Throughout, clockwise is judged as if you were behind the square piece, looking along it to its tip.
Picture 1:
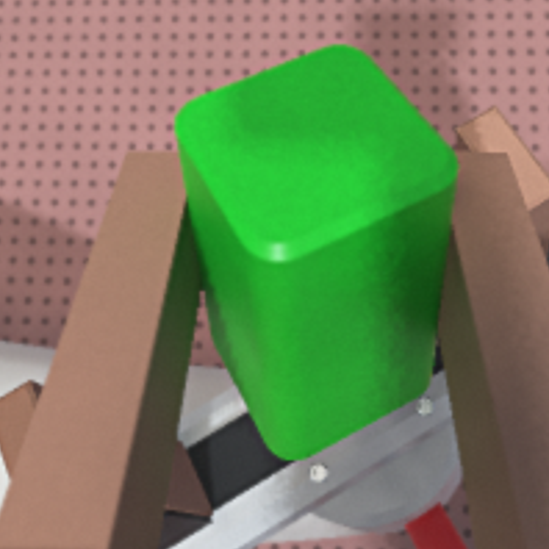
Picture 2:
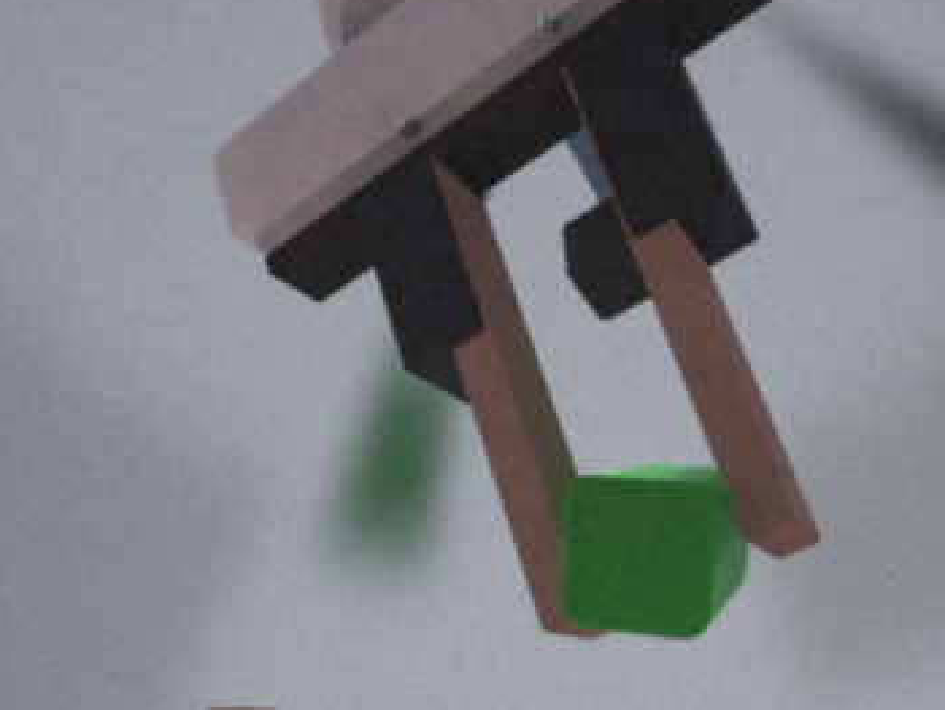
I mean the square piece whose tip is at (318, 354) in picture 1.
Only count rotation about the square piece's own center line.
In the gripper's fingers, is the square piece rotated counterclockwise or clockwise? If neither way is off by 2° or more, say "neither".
counterclockwise
